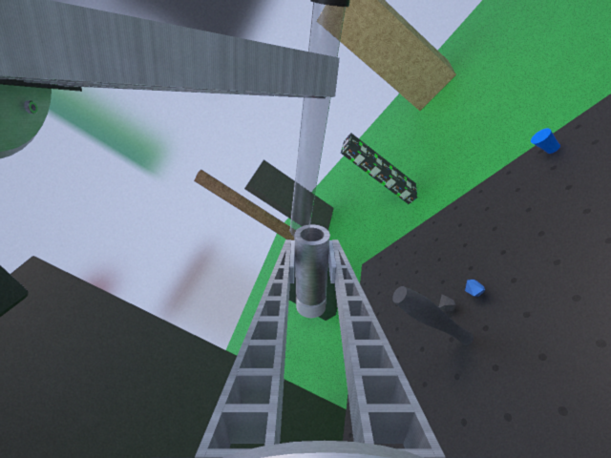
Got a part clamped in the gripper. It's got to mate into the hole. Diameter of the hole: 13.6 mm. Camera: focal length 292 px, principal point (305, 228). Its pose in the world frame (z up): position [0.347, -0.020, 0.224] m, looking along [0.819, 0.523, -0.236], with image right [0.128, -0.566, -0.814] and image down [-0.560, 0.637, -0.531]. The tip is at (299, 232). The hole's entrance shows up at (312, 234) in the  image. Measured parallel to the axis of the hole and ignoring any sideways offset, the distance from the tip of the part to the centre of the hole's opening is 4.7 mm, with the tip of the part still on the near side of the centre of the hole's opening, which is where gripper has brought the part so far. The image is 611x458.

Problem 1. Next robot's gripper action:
Tilt the part's tail end 6° to the left and 8° away from the viewer, pivoting on its tip. Move the part 7 mm to the right and 5 mm away from the viewer. Then push it straight in.

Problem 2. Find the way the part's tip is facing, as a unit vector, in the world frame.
[0.12, 0.88, -0.46]

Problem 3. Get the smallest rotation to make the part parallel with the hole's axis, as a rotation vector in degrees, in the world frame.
[-7, 4, 6]
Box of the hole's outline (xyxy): [300, 227, 324, 241]
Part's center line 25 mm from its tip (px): (304, 194)
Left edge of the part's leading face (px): (290, 231)
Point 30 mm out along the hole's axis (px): (312, 186)
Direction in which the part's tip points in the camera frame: [-0.11, 0.74, 0.67]
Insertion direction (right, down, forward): [0.00, 0.83, 0.56]
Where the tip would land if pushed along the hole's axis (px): (299, 239)
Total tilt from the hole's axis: 10°
